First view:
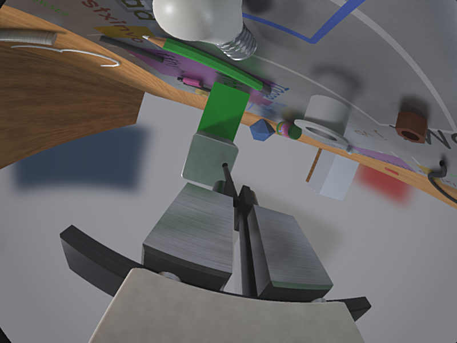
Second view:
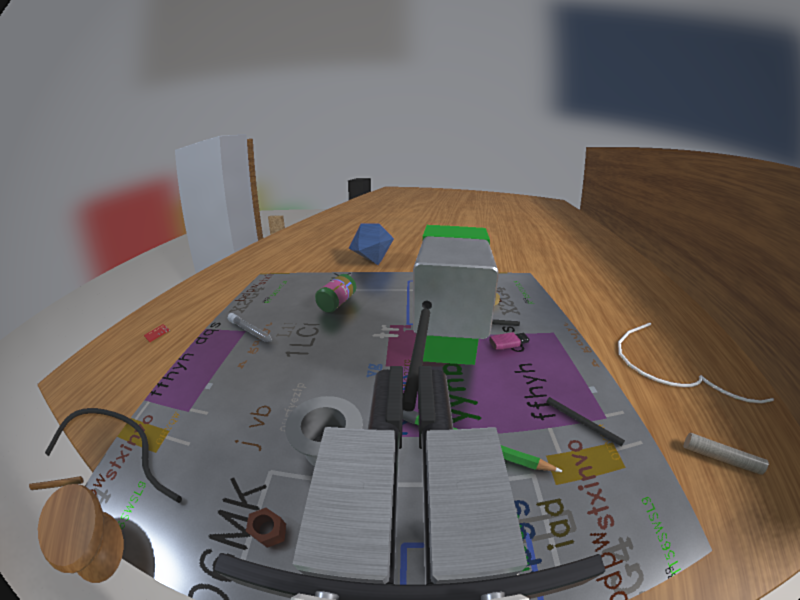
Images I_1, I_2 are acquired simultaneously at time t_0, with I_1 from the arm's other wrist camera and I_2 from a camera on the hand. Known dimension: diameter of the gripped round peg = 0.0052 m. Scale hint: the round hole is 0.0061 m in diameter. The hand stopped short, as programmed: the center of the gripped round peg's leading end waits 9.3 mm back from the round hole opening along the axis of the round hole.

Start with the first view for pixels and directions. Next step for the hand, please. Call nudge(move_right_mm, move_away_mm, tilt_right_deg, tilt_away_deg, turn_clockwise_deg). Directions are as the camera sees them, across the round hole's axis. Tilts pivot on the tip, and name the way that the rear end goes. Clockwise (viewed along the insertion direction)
nudge(0.3, -0.2, 0, 0, 0)
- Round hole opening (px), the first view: (225, 165)
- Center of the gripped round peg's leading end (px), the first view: (225, 168)
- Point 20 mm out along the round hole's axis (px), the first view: (226, 171)
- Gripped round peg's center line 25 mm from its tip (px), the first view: (228, 177)
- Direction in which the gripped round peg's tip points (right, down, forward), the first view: [-0.12, -0.28, 0.95]
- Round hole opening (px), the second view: (426, 305)
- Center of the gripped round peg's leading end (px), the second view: (425, 312)
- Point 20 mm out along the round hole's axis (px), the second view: (423, 323)
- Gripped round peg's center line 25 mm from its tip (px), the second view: (421, 337)
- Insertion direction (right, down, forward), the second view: [0.14, -0.44, 0.89]
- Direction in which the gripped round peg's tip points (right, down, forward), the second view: [0.14, -0.44, 0.89]
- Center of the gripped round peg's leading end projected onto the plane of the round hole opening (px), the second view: (427, 304)
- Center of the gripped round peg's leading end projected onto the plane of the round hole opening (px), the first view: (224, 166)
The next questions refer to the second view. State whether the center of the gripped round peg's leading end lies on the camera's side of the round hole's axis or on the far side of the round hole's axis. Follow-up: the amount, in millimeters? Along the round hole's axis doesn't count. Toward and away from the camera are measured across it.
0.4 mm to the camera's side
